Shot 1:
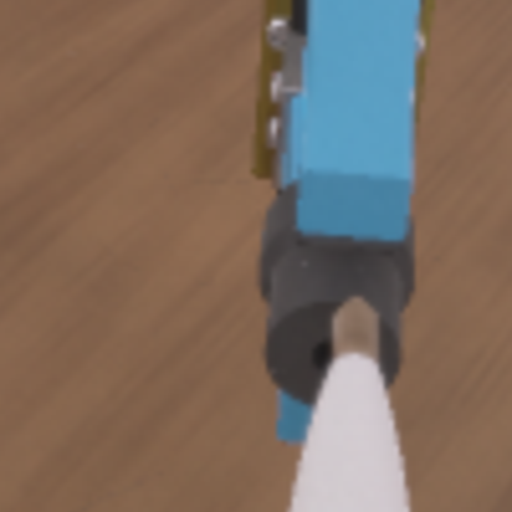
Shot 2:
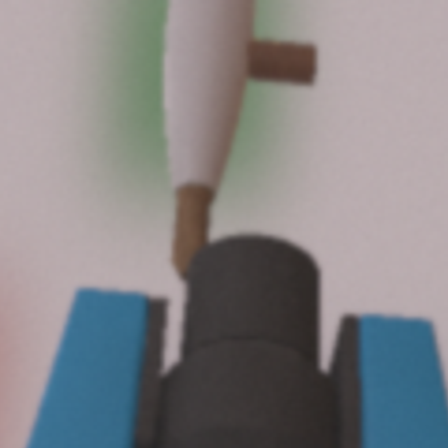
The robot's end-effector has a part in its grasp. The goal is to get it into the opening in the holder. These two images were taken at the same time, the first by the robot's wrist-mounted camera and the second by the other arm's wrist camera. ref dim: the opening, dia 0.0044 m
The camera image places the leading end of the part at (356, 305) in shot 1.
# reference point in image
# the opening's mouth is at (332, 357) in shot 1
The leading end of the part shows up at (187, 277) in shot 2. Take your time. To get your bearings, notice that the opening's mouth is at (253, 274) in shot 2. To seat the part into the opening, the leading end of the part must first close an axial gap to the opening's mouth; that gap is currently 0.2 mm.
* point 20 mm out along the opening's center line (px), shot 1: (326, 489)
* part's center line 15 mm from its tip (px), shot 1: (353, 401)
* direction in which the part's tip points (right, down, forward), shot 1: [0.04, -0.61, 0.79]
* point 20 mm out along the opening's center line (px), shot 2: (261, 131)
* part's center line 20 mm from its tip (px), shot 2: (200, 134)
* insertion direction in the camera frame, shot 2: [-0.05, 0.72, -0.69]
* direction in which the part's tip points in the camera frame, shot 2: [-0.05, 0.72, -0.69]
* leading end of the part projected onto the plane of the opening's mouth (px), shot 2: (187, 278)
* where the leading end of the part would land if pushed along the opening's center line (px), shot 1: (356, 304)
